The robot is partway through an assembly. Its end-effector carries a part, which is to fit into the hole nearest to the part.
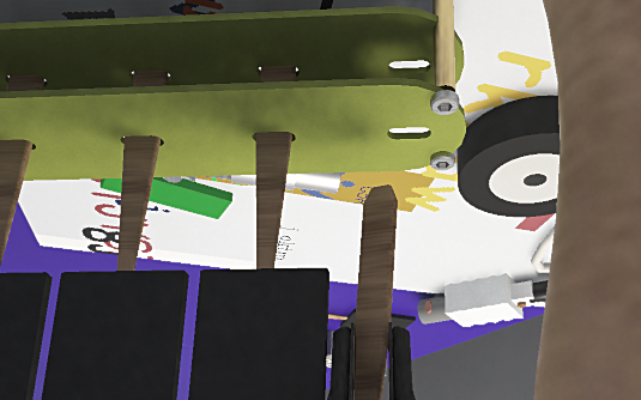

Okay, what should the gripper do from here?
Tilt the part's rear end 3° to the right and 3° nearer to the camera, pivoting on its leading end. Turn it 23° clockwise, as seen from its rear end. Shift the part 7 mm to the right and 3 mm nearer to the camera. Then slide it straight in.

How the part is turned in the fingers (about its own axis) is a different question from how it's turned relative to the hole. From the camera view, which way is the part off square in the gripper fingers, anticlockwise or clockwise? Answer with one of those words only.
anticlockwise

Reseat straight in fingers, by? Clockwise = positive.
+27°

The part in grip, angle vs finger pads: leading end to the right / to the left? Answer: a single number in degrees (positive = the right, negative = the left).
4

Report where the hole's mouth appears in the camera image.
[409, 133]

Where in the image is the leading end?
[381, 187]

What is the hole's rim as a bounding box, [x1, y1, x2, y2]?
[387, 127, 431, 139]

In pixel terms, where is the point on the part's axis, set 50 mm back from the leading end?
[368, 389]

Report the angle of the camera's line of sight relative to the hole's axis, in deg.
55°

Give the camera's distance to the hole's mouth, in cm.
16.6 cm

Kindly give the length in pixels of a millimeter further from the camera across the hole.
2.5

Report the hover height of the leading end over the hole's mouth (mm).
13 mm

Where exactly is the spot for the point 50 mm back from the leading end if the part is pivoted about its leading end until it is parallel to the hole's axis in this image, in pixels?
[378, 386]

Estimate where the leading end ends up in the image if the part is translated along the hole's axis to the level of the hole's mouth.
[381, 141]

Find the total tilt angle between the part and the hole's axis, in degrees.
4°
